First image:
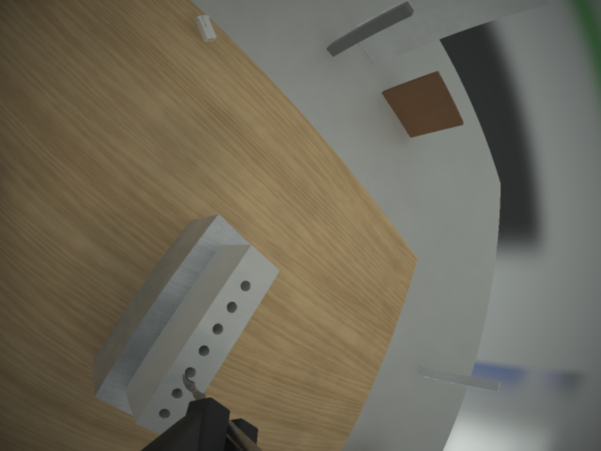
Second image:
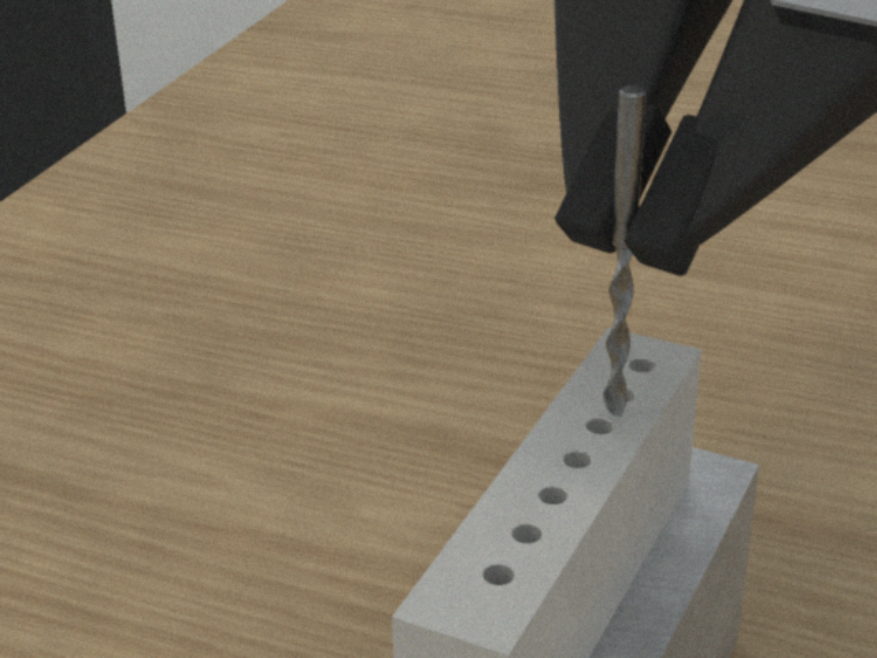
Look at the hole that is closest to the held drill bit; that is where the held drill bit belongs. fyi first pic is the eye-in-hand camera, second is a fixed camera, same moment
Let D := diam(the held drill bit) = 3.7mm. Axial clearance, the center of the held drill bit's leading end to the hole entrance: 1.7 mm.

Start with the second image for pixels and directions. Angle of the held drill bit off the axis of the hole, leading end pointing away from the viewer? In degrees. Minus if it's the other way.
0
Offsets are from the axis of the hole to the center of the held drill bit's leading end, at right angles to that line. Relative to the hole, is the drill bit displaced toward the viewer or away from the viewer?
Away from the viewer
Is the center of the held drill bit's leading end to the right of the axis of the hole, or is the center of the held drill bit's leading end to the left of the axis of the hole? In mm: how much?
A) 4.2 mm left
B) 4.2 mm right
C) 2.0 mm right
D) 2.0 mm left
C
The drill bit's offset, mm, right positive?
2.0 mm
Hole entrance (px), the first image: (190, 372)
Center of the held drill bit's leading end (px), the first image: (185, 378)
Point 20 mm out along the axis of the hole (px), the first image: (212, 397)
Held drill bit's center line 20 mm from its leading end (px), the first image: (207, 405)
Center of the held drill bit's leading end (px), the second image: (614, 410)
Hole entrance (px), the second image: (600, 425)
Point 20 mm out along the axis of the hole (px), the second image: (605, 315)
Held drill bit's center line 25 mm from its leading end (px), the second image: (622, 270)
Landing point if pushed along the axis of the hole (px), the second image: (613, 419)
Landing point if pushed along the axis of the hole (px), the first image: (183, 376)
